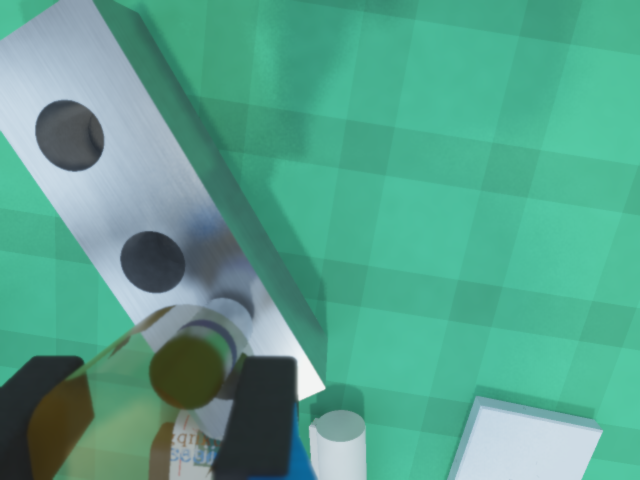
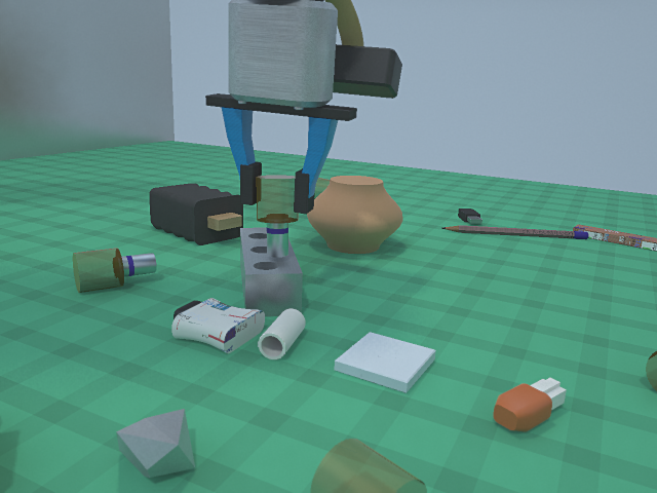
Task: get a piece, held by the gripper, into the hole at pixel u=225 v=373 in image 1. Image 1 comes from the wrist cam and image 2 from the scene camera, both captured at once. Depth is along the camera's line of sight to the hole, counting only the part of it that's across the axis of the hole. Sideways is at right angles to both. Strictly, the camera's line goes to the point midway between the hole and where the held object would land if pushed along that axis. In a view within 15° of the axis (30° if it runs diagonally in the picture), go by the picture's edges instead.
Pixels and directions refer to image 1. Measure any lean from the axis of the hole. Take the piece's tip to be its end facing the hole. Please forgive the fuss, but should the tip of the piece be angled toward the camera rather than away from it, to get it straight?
Yes
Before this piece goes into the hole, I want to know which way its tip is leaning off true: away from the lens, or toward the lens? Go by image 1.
Away from the lens
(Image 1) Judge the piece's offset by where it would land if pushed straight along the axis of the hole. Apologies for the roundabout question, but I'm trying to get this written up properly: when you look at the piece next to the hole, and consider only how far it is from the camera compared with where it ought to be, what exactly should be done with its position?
Move it farther from the camera
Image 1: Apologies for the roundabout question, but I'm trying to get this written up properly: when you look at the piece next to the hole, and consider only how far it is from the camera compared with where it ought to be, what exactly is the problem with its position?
It's too close to the camera
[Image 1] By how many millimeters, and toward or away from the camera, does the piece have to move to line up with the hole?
14 mm away from the camera.
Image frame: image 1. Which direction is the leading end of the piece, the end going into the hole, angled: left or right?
right
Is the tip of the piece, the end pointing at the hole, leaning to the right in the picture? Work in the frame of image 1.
Yes
